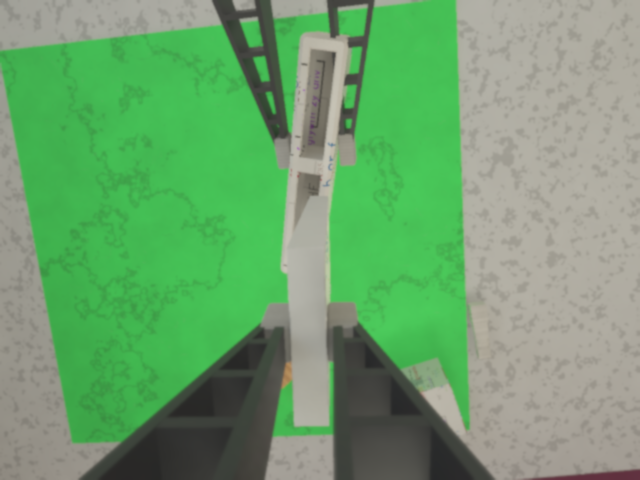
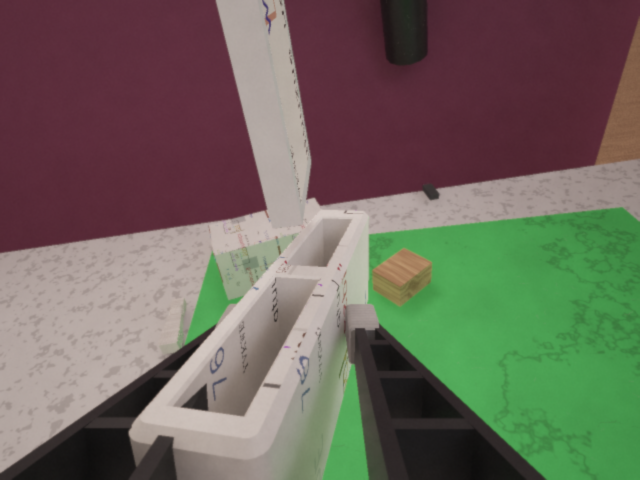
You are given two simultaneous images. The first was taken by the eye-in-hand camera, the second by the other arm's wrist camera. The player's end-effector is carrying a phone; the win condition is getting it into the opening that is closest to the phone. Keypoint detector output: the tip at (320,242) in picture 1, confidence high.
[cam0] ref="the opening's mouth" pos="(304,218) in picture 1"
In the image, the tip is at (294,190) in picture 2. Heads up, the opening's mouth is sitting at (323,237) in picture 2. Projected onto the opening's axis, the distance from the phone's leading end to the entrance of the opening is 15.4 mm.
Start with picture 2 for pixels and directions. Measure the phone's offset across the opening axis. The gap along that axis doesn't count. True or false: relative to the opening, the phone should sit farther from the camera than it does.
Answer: False
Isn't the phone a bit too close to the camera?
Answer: No
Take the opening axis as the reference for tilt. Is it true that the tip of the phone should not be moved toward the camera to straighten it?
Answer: No
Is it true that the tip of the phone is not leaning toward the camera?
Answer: Yes
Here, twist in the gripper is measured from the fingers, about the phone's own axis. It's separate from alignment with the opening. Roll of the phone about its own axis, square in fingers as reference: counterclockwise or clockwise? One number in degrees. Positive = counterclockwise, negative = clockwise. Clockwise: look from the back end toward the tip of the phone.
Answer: 0
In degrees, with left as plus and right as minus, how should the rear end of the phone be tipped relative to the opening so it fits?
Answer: -7°
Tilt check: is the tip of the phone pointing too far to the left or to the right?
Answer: right
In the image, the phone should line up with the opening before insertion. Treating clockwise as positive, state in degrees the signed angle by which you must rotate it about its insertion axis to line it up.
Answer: +9°
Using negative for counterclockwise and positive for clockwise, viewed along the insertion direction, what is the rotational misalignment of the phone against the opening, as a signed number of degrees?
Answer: -9°
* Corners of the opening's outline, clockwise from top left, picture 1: (298,172), (321,175), (310,260), (290,257)
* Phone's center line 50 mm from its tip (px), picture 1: (317,267)
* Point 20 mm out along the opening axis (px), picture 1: (299,233)
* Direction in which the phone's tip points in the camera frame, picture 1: [0.03, -0.21, 0.98]
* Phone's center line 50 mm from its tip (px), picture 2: (264,42)
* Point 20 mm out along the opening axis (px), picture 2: (322,181)
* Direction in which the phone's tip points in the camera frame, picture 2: [0.15, 0.83, 0.54]
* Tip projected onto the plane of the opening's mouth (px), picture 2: (296,231)
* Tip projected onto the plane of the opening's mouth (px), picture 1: (323,230)
